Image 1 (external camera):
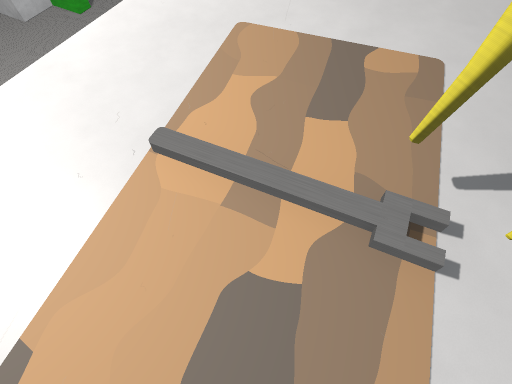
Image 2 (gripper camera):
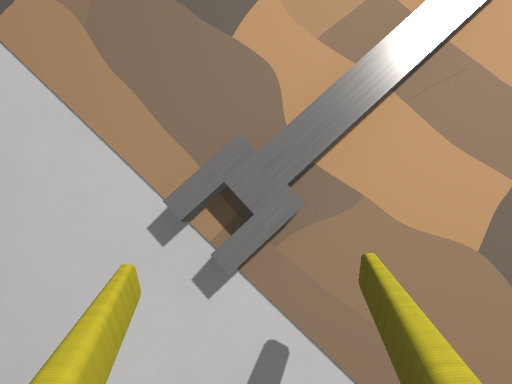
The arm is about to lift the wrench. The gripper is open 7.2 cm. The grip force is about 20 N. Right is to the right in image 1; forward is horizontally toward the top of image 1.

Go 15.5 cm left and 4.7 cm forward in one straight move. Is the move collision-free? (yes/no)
yes
